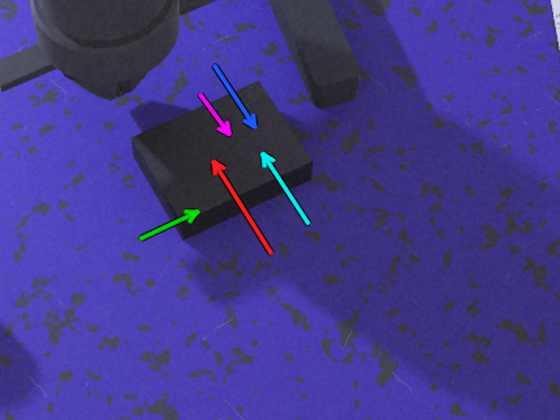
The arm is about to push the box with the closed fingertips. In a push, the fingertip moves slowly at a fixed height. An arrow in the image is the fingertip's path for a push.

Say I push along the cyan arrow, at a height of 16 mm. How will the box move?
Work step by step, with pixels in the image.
The push goes from (308, 223) to (263, 154).
In the image, it goes mostly up.
The center of mass is at (221, 158). Projected to the push's height, it's at (221, 153).
The push's line passes right of the center of mass.
Pushing up, right of the center of mass, turns it counterclockwise.
Answer: It slides, and turns counterclockwise by about 15° (seen from above).
